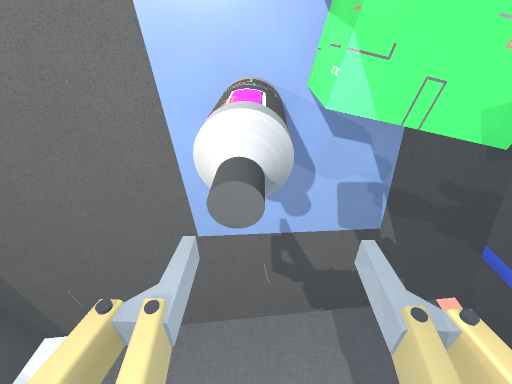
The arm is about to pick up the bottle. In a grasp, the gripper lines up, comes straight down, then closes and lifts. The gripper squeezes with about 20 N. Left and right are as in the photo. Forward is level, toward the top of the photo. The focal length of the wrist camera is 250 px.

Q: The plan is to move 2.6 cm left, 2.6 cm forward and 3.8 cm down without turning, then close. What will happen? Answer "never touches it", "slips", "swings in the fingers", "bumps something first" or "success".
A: slips

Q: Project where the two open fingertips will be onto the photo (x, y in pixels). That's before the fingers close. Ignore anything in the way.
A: (158, 157) and (295, 159)
